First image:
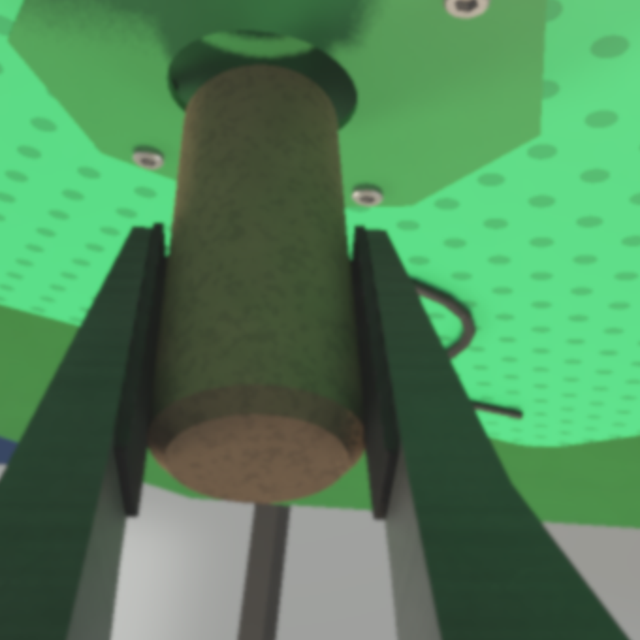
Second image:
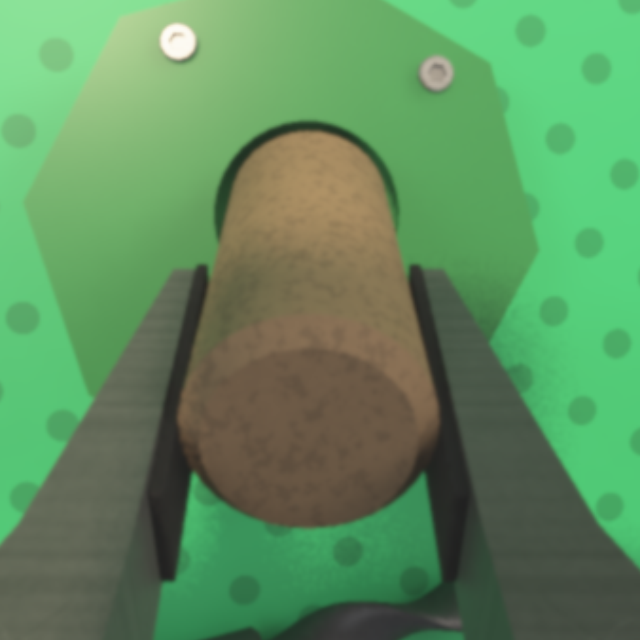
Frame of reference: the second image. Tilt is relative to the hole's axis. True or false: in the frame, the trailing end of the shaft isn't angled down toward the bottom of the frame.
False

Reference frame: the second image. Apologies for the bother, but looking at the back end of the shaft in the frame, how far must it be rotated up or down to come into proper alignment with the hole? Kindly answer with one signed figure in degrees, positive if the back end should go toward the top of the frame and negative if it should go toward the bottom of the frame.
+18°

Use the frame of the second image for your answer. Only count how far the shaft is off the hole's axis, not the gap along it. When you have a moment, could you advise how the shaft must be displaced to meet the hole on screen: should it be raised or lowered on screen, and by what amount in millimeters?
Lowered, 2 mm

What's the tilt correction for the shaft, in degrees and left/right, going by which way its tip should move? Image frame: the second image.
7° left
